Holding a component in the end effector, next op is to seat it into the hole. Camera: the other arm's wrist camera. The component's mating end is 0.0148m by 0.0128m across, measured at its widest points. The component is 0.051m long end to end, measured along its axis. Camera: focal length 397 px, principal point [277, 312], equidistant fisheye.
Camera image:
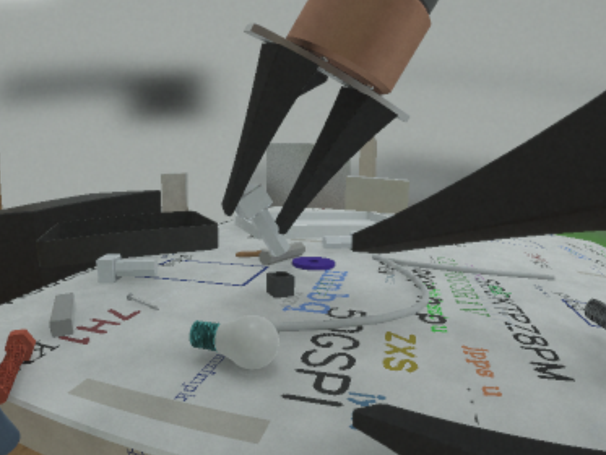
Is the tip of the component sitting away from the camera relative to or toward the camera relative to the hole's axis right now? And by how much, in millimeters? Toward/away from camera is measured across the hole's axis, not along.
Hard to tell from this view: somewhere between 10.0 mm toward and 9.0 mm away. A closer look or another angle would help.

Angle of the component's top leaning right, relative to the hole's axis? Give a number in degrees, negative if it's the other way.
-30

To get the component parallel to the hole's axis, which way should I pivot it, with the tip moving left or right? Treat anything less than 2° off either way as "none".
Left

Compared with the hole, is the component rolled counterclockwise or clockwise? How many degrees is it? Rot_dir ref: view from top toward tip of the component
Hard to tell from this view: somewhere between 18° clockwise and 20° counterclockwise. A closer look or another angle would help.

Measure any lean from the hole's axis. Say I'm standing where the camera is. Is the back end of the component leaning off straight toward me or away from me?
Toward

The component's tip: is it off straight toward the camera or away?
Away, by 13°.
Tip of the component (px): [281, 251]
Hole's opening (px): [280, 274]
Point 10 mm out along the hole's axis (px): [280, 261]
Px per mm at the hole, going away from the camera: 0.4
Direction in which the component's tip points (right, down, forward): [0.50, 0.73, 0.48]
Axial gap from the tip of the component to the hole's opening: 17.2 mm
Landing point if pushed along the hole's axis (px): [281, 274]
